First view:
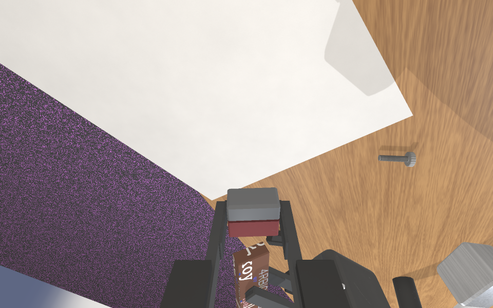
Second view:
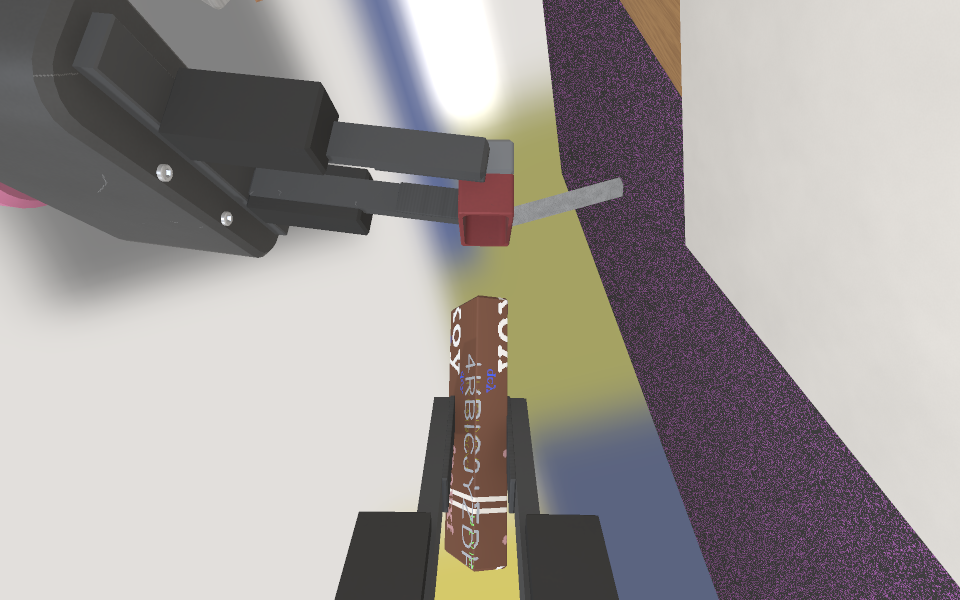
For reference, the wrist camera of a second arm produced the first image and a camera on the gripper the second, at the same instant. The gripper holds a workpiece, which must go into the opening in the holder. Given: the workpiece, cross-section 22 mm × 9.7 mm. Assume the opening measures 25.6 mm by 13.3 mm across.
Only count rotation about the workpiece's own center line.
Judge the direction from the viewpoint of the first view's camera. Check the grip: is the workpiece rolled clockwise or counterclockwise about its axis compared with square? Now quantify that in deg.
counterclockwise, 22.7°
